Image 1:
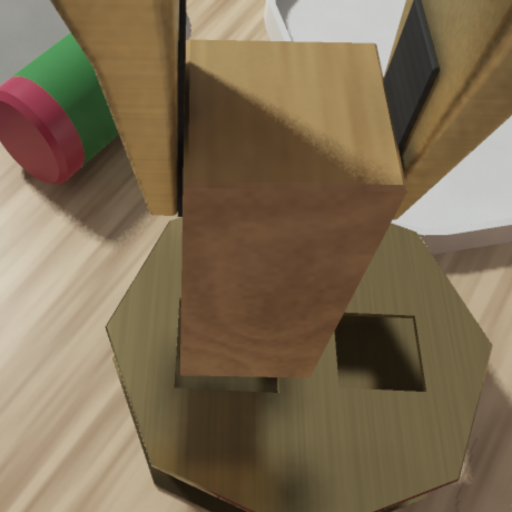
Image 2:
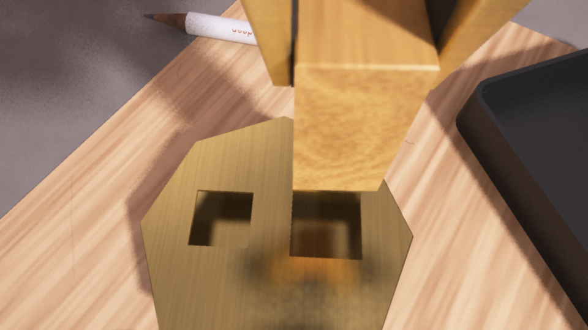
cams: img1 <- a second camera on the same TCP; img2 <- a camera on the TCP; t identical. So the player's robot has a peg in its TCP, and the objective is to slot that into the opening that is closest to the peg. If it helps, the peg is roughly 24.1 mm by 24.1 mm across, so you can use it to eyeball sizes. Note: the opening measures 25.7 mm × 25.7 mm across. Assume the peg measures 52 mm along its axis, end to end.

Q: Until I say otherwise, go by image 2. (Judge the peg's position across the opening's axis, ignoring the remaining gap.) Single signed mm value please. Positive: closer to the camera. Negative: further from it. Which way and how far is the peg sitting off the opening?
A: -10.7
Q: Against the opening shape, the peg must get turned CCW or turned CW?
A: CW
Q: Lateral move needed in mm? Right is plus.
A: 2.9 mm
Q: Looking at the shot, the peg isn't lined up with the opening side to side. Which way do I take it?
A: Right
